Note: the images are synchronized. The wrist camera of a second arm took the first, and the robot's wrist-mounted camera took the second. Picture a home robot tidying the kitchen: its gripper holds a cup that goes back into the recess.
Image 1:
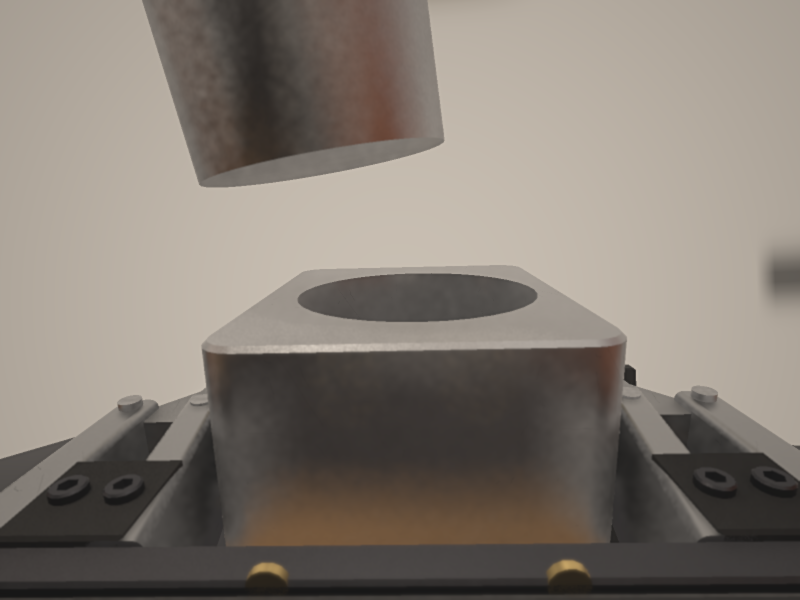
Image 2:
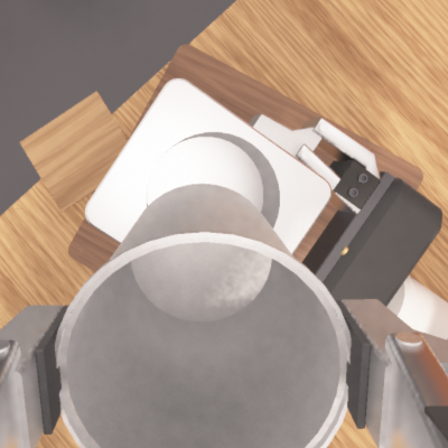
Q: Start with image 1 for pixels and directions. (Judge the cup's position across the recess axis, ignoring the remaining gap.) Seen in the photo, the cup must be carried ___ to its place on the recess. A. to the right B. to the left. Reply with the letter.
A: A

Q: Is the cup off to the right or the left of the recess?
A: It's off to the left.

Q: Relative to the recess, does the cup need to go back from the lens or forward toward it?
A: Back from the lens, 2 mm.

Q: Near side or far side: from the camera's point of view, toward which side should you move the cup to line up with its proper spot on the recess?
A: Far side

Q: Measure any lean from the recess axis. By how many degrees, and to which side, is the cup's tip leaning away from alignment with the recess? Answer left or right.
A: 9.1 degrees, right

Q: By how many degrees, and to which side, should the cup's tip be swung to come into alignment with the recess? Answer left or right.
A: 9.1 degrees, left

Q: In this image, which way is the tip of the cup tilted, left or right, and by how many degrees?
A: Right, 9.1 degrees
